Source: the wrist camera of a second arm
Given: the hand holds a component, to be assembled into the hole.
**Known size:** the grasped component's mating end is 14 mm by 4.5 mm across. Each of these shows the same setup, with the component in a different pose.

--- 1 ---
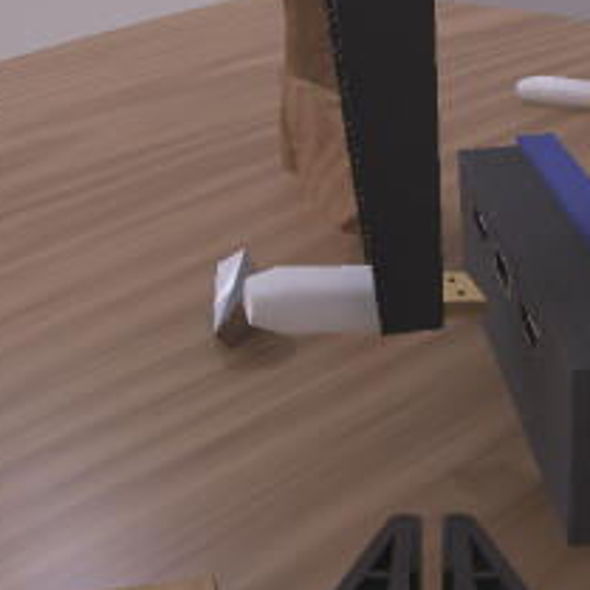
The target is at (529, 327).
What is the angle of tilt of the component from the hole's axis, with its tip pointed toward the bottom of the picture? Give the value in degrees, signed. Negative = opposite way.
+5
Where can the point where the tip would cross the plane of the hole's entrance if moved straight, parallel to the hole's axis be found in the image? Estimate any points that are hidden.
(512, 292)

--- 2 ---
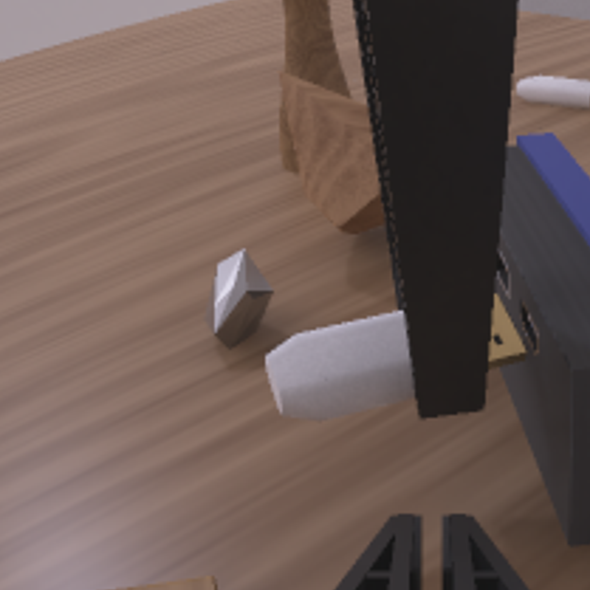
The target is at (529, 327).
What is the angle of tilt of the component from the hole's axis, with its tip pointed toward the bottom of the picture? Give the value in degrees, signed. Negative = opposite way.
-6
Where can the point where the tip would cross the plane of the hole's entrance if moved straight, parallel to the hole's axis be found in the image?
(529, 327)

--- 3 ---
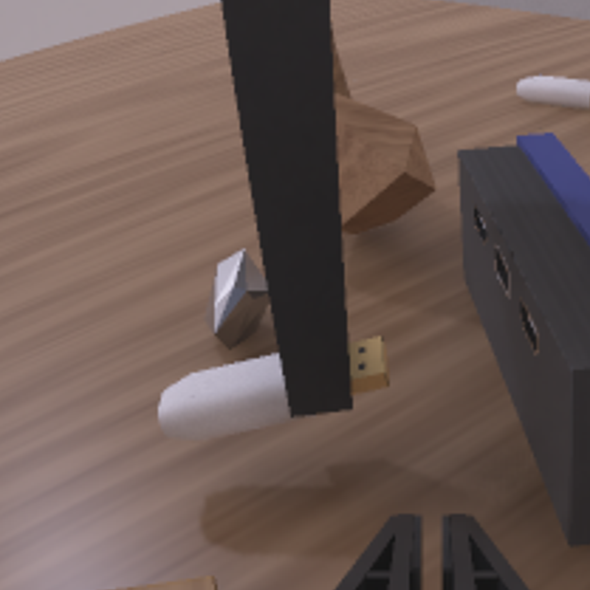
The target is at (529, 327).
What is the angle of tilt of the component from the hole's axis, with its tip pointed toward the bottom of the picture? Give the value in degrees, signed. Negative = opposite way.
-6
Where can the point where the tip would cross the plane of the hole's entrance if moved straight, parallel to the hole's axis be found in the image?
(522, 347)

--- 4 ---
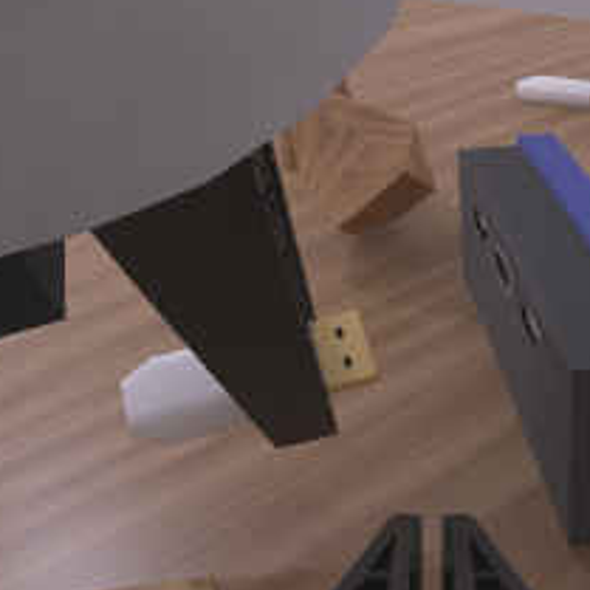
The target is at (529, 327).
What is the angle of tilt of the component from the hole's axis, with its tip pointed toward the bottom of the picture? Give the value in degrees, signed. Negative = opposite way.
-8
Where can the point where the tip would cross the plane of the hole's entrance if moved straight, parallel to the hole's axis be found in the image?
(531, 328)
